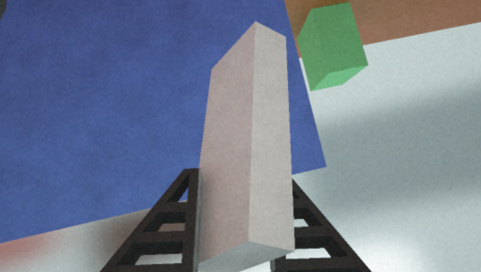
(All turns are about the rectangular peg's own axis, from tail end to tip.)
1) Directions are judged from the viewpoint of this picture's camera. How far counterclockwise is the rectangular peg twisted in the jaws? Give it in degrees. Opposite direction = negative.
-31.5
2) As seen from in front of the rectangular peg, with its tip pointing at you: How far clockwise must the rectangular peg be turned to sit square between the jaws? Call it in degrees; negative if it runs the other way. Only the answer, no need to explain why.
+31.5
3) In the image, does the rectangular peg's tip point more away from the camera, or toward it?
Away
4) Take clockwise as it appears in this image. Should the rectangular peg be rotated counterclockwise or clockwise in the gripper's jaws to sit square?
Counterclockwise
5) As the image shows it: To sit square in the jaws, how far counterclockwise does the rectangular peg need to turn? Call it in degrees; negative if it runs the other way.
+31.5
